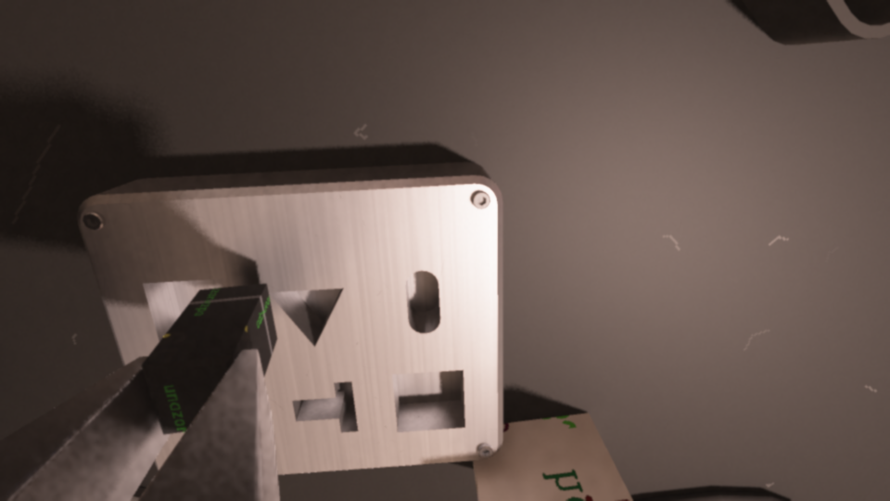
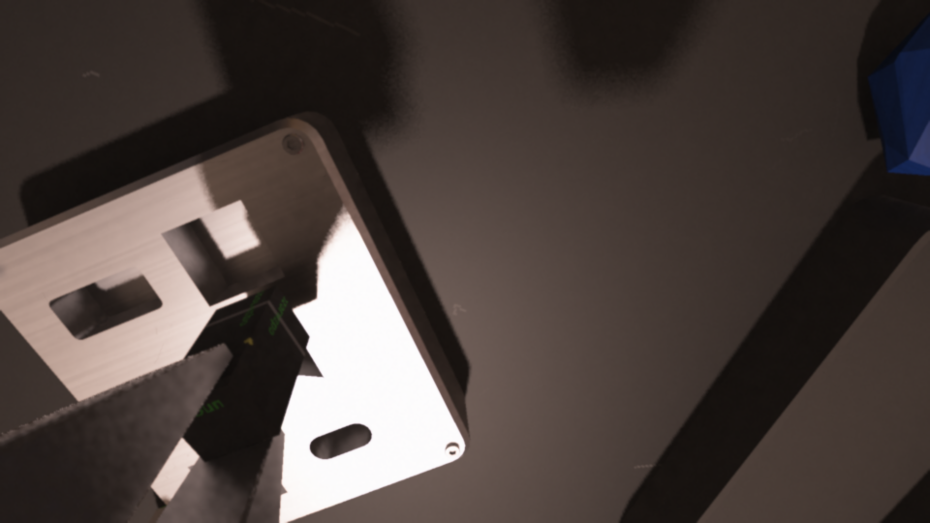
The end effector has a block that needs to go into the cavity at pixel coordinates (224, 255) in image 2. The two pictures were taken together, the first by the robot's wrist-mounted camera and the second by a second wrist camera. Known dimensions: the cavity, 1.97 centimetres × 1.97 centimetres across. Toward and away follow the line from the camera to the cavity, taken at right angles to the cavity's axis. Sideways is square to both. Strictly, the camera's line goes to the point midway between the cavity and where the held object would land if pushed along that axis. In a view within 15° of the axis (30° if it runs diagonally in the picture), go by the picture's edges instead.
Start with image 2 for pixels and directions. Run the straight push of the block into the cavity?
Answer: No. Tilt the block's back end 5 degrees up in the image, pivoting on its tip. Shift the block 9.6 mm left and 12.8 mm up in the image. Then slide it straight in.
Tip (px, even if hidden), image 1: (240, 313)
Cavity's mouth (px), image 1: (192, 317)
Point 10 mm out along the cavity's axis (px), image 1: (173, 337)
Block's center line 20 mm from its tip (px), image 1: (215, 361)
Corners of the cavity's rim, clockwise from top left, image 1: (142, 283), (224, 278), (240, 348), (162, 353)
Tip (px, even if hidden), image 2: (265, 321)
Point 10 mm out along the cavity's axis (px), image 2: (206, 272)
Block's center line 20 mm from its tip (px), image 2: (237, 379)
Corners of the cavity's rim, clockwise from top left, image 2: (160, 233), (240, 200), (285, 276), (209, 307)
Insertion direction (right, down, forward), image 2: [-0.08, -0.36, 0.93]
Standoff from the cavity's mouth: 8.0 mm
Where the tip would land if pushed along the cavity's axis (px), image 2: (275, 305)
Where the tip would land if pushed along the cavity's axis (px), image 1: (252, 298)
